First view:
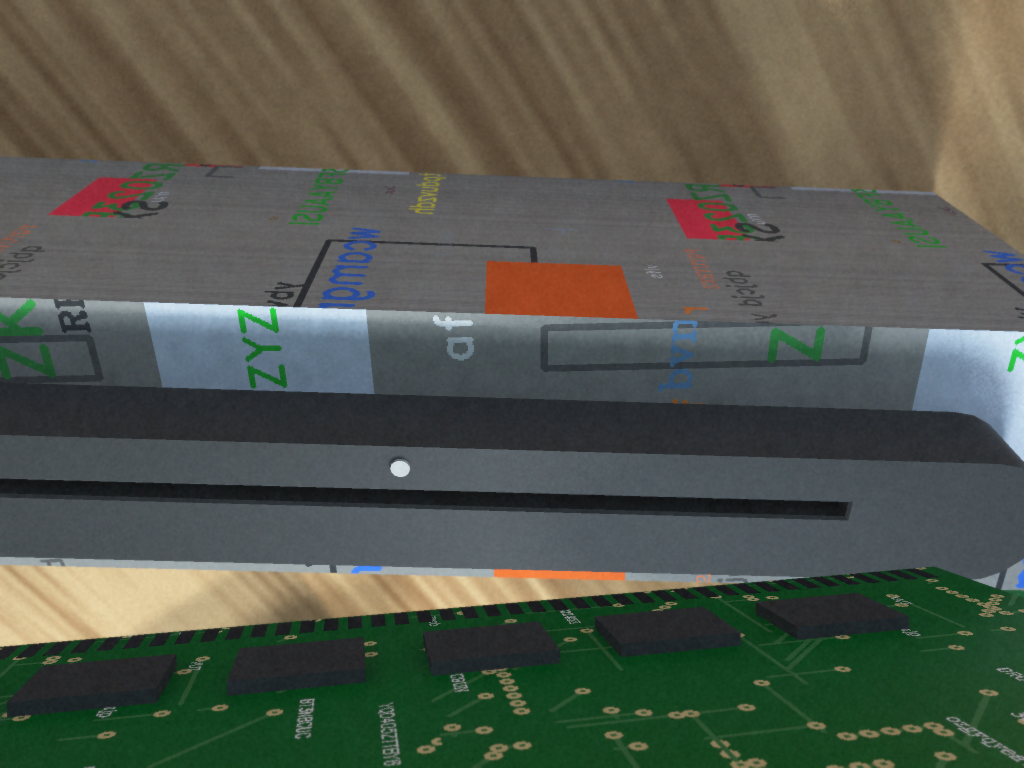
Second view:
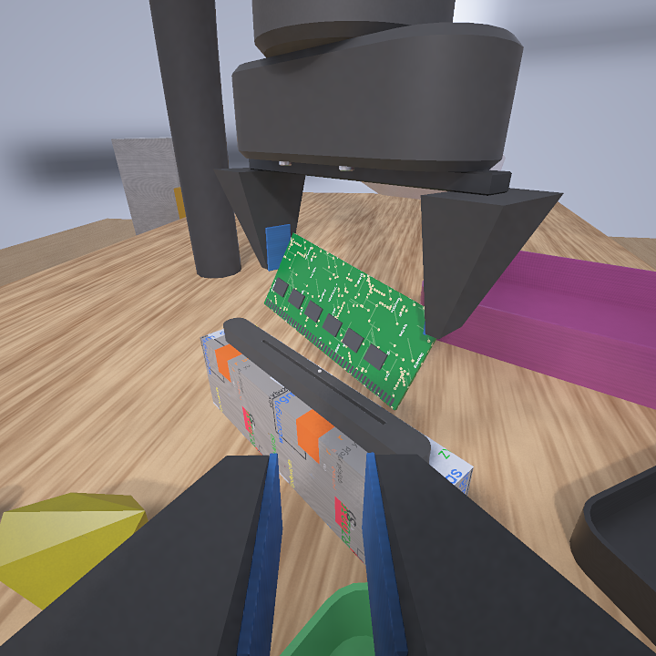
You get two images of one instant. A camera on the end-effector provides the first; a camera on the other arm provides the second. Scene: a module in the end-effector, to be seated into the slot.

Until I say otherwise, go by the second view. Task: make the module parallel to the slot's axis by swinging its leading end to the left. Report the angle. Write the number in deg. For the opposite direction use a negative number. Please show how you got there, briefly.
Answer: Leading end at [319, 348]
30 mm back along its center line: [346, 292]
If it were straight, that would be at [317, 290]
The difference has a component of 29.7 px to the right
At about 2.22 px/mm, that's 29.7 / 2.22 = 13.4 mm
Its rear end leans asin(13.4 / 30) = 27° that way, so its leading end points to the left
So: -27
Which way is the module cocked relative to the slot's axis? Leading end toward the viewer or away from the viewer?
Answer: toward
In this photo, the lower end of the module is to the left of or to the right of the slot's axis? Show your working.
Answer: Leading end at [319, 348], slot at [313, 374]
Gap along the axis ≈ 17.9 mm
Pushed straight in, it lands at [321, 379]
Its miss has a component of 7.2 px to the right
Scale that way ≈ 1.98 px/mm
Offset = 7.2 / 1.98 = 3.6 mm
So: right
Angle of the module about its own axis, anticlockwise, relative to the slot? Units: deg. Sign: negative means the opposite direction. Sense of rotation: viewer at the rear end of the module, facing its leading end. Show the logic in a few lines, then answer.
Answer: Across its leading end, its midline runs from [267, 305] to [390, 406]
Matched to the slot, that would run from [269, 306] to [388, 407]
So it's rolled about 2° anticlockwise
So: 2
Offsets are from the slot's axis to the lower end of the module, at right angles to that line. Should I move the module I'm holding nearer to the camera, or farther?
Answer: I should move it farther.
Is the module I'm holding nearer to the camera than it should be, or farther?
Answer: It's nearer than it should be.
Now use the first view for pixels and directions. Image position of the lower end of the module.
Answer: [449, 616]
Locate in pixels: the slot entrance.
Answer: [401, 498]
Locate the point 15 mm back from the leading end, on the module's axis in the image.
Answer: [470, 671]
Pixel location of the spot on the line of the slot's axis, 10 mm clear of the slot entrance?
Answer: [391, 558]
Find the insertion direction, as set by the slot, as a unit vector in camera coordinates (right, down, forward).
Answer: [-0.01, -0.47, 0.88]
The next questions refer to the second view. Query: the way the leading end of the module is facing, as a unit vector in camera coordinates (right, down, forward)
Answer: [-0.41, 0.87, 0.26]
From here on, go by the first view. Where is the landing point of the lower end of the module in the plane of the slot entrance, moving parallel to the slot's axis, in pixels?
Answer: [457, 500]
